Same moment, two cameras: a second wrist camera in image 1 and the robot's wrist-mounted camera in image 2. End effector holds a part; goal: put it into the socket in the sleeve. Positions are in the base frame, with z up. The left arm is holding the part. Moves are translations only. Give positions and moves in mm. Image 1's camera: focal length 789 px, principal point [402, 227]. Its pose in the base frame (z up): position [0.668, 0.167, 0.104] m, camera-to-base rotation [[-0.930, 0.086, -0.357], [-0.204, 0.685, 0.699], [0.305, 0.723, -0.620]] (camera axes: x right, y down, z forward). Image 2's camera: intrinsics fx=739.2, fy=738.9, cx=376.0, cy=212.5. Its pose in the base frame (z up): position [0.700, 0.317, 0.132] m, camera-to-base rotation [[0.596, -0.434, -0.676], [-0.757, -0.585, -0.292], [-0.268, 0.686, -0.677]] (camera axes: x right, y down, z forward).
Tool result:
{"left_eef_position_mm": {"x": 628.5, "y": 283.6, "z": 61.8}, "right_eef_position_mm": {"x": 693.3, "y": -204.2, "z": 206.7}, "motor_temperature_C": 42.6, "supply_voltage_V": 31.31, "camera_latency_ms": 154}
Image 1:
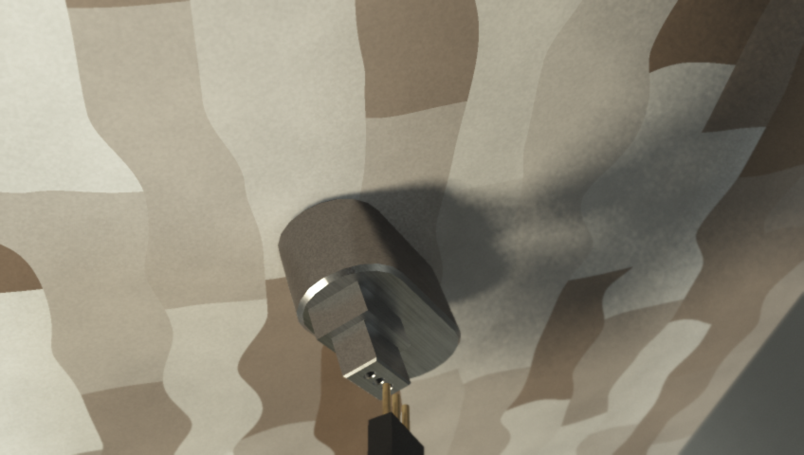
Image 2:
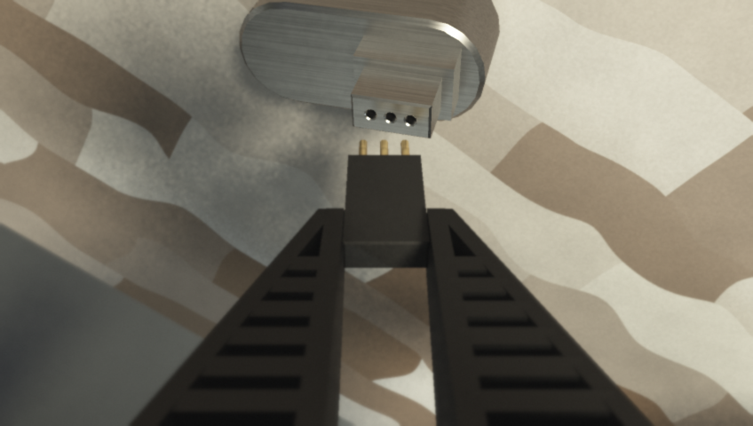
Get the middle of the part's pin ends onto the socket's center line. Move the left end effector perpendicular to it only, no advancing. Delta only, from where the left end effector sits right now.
{"x": 1.7, "y": 1.4, "z": 0.0}
